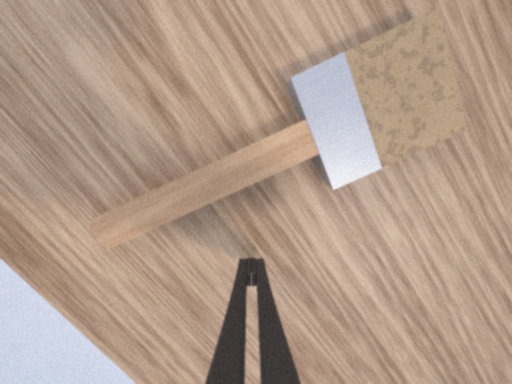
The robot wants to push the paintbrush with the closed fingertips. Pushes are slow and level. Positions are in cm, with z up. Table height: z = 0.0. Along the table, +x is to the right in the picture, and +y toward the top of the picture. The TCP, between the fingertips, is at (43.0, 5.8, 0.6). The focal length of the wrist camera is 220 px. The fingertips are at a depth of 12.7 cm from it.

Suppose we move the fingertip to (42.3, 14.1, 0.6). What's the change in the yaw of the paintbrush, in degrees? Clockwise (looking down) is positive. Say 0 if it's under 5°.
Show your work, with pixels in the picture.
The push goes from (251, 263) to (236, 112).
In the picture, it goes mostly up.
The center of mass is at (307, 138).
The push's line passes left of the center of mass.
Pushing up, left of the center of mass, turns it clockwise.
Answer: 26
